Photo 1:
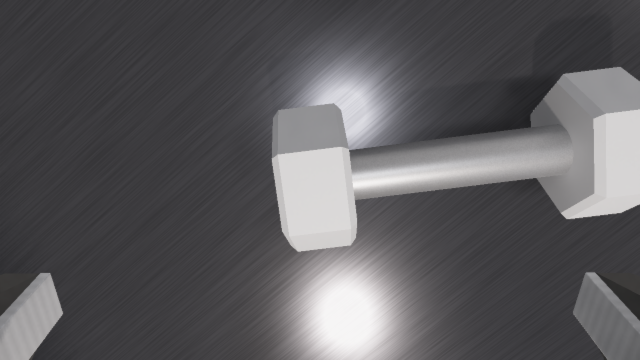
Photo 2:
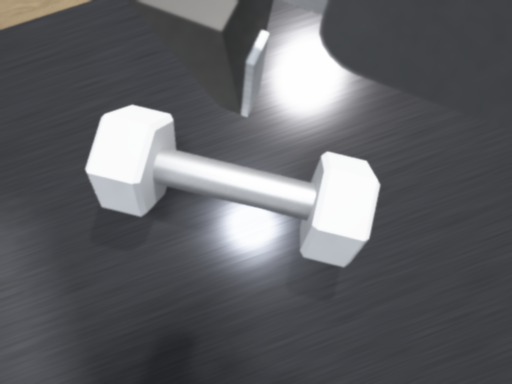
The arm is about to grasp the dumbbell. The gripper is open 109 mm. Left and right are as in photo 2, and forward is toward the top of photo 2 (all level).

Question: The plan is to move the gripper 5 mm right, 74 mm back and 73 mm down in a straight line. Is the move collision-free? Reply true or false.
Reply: true
